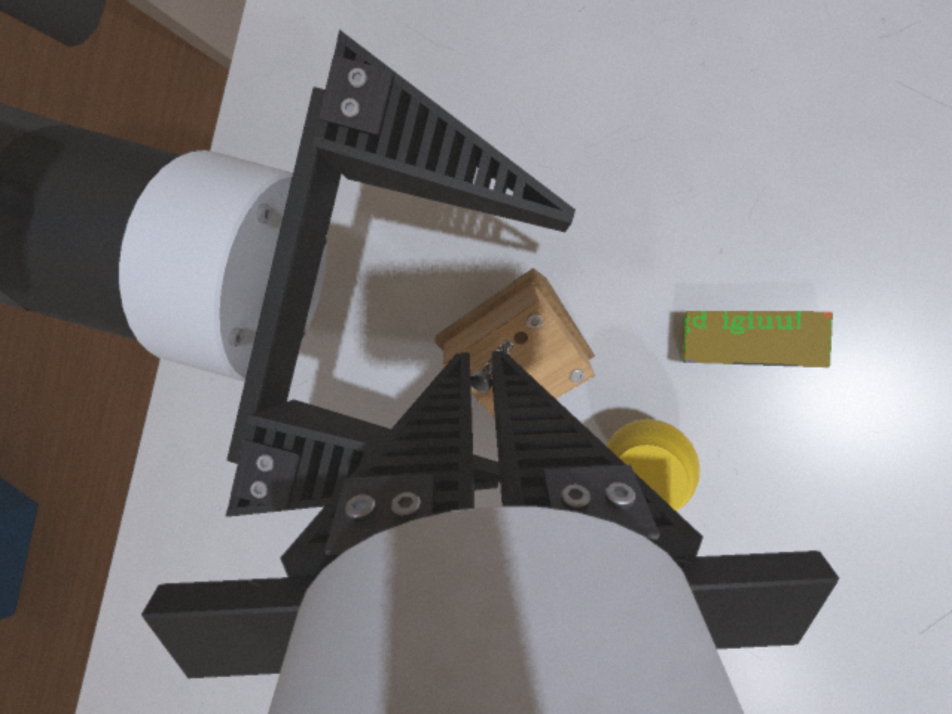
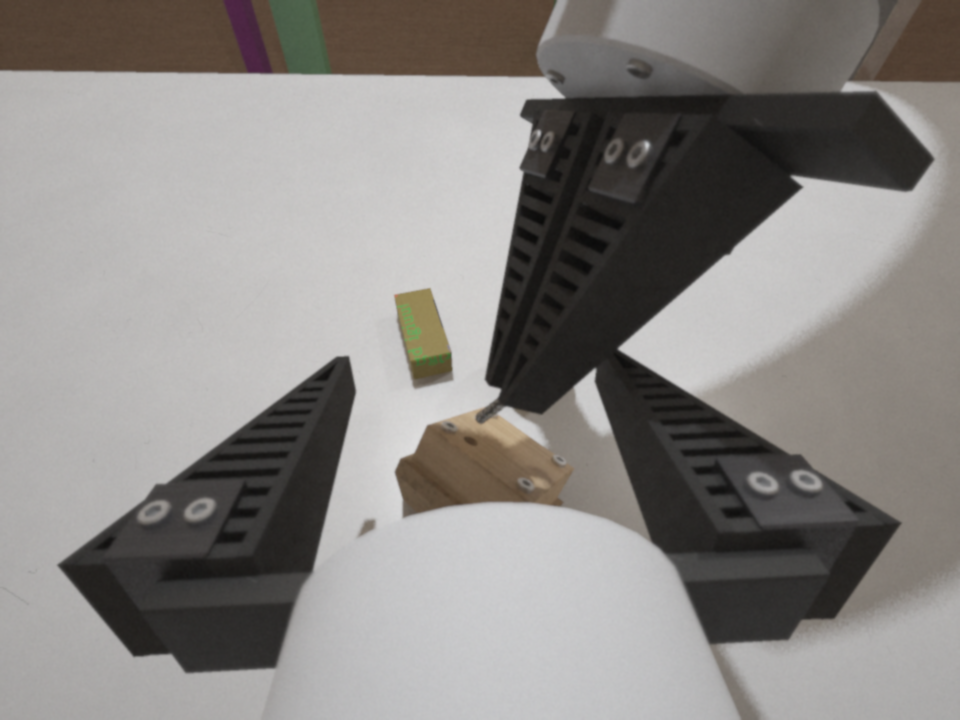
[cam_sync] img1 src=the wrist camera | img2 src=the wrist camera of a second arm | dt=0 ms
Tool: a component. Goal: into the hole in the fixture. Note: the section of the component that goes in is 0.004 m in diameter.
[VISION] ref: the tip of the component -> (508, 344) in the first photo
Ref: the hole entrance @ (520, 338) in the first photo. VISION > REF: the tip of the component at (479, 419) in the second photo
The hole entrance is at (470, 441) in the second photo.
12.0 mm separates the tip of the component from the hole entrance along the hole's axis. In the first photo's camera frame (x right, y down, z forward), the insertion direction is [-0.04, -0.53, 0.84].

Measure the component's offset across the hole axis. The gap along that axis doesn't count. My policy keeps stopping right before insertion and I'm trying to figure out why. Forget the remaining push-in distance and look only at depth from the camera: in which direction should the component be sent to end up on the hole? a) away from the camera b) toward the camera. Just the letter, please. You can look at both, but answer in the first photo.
a
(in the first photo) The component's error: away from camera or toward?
Toward the camera.
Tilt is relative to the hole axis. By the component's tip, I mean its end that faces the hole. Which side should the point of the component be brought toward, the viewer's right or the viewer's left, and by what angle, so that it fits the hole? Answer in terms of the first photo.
The viewer's left, 28.6°
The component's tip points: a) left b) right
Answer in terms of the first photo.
b
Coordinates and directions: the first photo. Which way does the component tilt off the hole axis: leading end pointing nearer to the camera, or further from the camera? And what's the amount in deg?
1.0° nearer
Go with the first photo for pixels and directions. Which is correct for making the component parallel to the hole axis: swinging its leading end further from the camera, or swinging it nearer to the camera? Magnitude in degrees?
1.0° further
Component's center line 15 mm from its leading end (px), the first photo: (489, 369)
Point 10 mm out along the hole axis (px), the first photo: (523, 352)
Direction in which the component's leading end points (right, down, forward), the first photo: [0.43, -0.57, 0.70]
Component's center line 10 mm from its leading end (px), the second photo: (498, 404)
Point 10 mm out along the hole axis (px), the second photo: (482, 417)
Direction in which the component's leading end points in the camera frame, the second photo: [-0.60, 0.52, 0.61]
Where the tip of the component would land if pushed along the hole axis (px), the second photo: (464, 449)
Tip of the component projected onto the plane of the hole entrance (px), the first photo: (505, 327)
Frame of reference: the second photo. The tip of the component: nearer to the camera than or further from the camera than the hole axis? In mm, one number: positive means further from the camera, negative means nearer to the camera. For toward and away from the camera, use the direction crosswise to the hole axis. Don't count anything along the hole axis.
-7
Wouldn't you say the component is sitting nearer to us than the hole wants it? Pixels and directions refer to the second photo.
Yes
